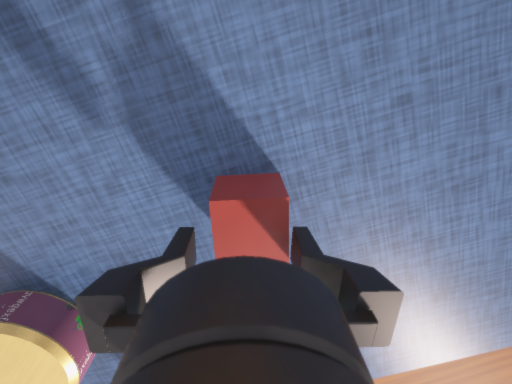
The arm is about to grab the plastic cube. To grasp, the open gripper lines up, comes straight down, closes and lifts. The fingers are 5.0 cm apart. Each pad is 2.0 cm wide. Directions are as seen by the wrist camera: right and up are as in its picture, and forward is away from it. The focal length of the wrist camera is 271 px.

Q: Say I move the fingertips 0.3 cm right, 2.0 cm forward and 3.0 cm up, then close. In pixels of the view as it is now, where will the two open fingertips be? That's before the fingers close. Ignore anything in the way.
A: [208, 187] and [292, 187]

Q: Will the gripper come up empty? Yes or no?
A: No

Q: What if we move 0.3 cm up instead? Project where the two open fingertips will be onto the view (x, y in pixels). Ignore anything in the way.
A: [195, 237] and [291, 237]

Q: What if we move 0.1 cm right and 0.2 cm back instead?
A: [196, 244] and [293, 244]
